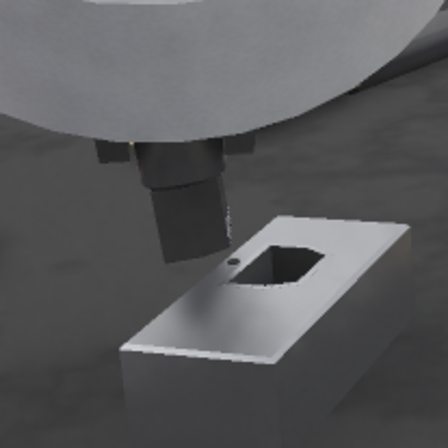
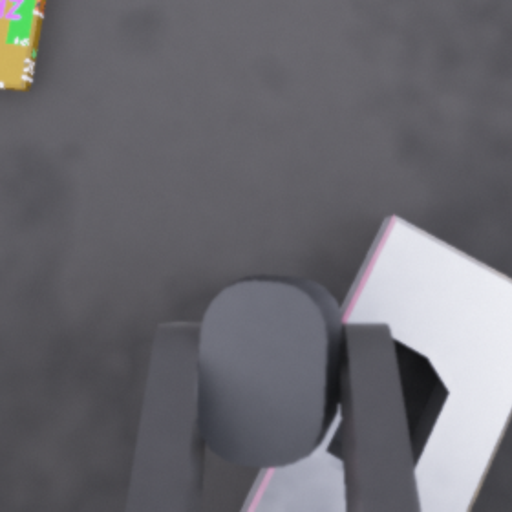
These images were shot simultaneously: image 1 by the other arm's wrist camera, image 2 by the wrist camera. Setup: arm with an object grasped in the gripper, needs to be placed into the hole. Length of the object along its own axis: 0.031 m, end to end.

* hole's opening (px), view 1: [280, 266]
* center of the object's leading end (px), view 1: [199, 243]
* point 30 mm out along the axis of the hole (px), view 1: [264, 88]
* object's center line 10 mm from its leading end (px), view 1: [188, 185]
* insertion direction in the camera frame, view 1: [0.08, 0.98, 0.21]
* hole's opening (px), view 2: [392, 412]
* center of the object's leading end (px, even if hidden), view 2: [295, 351]
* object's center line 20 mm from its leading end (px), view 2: [275, 363]
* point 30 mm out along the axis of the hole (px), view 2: [416, 467]
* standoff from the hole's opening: 3 mm
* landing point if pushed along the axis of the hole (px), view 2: [296, 348]
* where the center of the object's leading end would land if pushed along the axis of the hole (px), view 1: [200, 258]

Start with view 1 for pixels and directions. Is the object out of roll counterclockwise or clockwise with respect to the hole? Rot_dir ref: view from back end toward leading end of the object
counterclockwise

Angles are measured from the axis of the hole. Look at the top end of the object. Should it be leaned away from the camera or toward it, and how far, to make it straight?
Toward the camera, 3 degrees

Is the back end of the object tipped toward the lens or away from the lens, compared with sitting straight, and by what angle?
Away from the lens, 3°

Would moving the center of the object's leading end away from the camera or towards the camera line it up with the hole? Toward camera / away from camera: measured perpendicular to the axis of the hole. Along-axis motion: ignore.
towards

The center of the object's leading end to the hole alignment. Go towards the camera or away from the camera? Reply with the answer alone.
towards

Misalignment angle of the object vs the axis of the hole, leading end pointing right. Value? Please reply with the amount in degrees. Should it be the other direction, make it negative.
5

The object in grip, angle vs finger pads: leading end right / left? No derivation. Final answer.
right

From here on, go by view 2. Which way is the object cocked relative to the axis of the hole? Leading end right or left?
right

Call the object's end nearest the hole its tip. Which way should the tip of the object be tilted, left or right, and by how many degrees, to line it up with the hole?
Left, 5 degrees
